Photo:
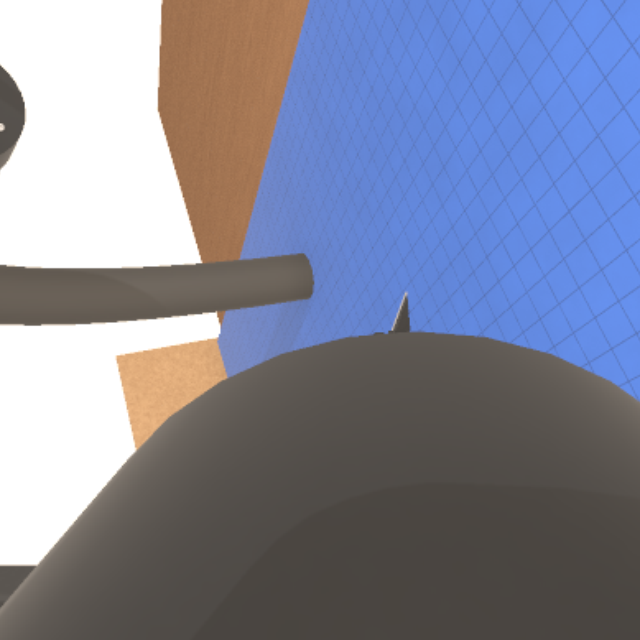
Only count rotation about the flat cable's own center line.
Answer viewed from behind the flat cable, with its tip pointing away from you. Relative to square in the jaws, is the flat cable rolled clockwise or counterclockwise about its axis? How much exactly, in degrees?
clockwise, 19°

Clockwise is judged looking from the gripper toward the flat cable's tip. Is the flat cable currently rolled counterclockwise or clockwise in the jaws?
clockwise

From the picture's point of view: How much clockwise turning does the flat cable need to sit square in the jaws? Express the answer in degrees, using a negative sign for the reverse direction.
-19

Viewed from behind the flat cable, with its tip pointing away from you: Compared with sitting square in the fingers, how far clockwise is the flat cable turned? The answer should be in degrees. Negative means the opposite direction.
19
